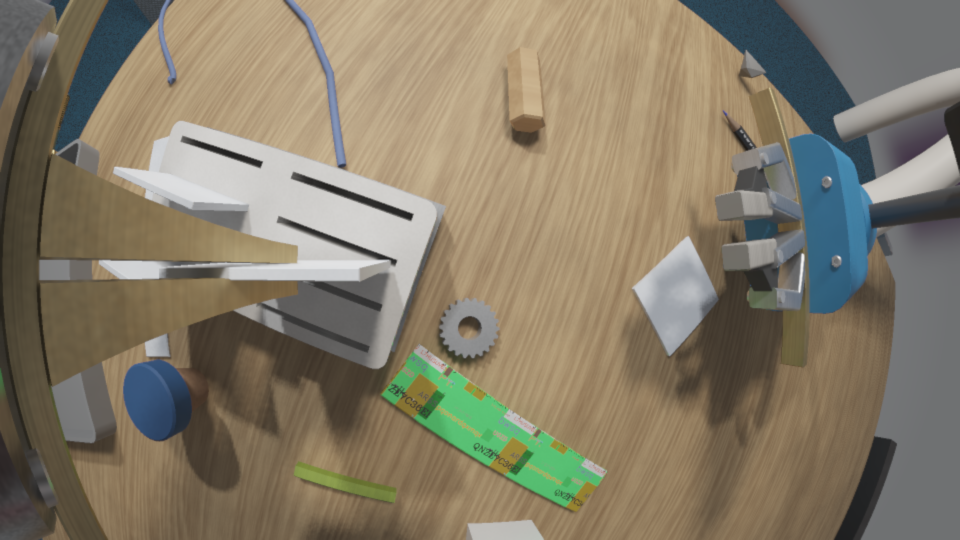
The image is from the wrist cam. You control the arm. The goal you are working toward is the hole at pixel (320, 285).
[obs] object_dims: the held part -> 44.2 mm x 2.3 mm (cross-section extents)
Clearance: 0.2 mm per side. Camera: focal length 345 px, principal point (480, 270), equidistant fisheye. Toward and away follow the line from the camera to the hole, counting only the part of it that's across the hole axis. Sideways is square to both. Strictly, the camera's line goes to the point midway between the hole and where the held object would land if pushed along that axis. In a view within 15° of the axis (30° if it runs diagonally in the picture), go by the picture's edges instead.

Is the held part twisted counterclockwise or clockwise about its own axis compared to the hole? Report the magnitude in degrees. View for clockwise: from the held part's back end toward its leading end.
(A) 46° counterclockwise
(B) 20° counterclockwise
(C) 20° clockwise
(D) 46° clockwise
B
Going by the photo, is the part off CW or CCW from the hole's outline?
It's off 20° CCW.
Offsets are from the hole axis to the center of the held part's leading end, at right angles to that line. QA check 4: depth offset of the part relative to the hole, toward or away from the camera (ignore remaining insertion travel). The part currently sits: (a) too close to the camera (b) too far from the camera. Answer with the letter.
a
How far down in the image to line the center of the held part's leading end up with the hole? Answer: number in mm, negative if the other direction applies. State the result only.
5.9
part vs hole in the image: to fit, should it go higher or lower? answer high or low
low
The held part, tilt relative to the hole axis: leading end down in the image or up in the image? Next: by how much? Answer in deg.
4° down
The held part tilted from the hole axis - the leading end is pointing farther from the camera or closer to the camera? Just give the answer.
farther
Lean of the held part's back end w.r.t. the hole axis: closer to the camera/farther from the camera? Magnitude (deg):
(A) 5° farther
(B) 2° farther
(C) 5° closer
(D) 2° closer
C
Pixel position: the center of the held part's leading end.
(323, 263)
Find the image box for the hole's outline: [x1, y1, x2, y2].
[264, 258, 382, 312]
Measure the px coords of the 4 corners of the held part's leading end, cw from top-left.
(262, 260), (390, 260), (390, 267), (262, 267)
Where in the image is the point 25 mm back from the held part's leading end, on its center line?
(295, 267)
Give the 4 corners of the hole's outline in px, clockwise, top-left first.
(266, 258), (382, 304), (380, 312), (264, 266)
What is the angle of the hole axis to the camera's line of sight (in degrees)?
23
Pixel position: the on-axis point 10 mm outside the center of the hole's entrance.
(309, 290)
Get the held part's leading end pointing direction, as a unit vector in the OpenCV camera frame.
[-0.16, -0.05, 0.99]
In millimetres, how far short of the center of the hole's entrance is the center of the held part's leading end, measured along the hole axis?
3.8 mm
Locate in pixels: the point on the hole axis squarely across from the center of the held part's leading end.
(316, 287)
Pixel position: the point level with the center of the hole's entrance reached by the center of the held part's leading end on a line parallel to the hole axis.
(326, 262)
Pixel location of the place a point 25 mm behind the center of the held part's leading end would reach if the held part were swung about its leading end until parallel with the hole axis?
(291, 275)
